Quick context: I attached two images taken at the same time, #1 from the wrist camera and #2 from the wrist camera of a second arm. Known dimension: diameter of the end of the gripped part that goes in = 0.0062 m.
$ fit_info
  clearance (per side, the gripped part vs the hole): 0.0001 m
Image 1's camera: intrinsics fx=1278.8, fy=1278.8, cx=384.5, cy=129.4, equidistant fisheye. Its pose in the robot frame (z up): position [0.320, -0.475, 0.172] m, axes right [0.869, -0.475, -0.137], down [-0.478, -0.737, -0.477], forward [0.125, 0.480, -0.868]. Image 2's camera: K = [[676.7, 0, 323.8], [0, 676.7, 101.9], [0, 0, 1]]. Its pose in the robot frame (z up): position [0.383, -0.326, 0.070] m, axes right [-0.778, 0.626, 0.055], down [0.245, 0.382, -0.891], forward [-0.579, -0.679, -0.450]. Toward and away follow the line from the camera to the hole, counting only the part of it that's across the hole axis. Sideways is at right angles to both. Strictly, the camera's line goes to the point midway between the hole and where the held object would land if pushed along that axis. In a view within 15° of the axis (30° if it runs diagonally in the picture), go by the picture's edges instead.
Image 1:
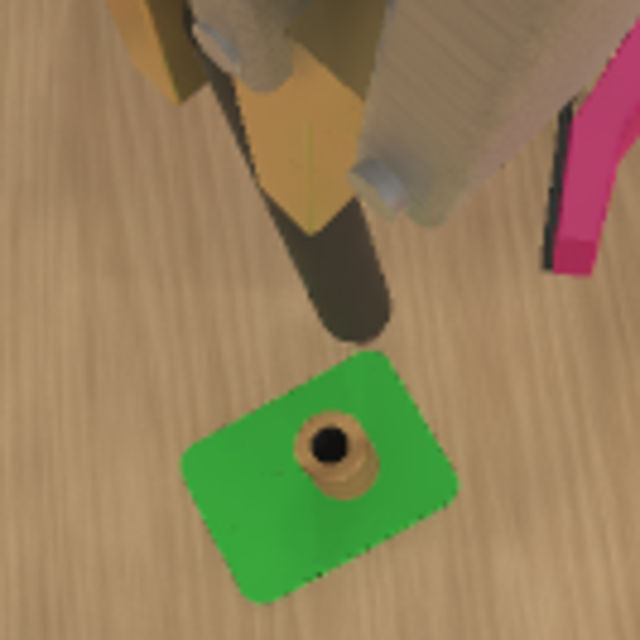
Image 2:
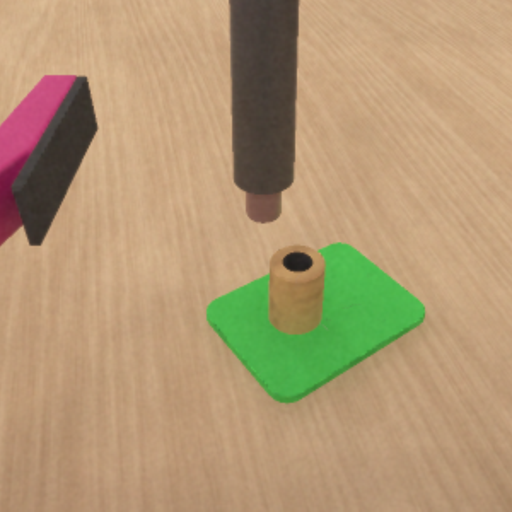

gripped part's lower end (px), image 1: (362, 326)
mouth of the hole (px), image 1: (330, 445)
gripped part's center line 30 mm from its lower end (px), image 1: (329, 242)
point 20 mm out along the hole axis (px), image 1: (305, 410)
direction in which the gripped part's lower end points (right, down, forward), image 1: [0.12, 0.49, 0.86]
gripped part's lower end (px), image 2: (263, 212)
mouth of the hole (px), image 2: (297, 261)
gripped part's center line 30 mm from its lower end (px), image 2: (264, 57)
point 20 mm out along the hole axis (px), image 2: (301, 181)
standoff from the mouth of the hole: 22 mm
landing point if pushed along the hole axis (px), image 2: (262, 306)
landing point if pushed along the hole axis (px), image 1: (383, 372)
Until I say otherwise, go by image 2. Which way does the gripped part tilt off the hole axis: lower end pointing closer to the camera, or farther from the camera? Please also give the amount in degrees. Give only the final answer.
farther, 1°
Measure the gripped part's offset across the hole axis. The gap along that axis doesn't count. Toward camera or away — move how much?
13 mm away from the camera.
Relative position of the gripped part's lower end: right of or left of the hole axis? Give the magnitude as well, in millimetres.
left, 7 mm
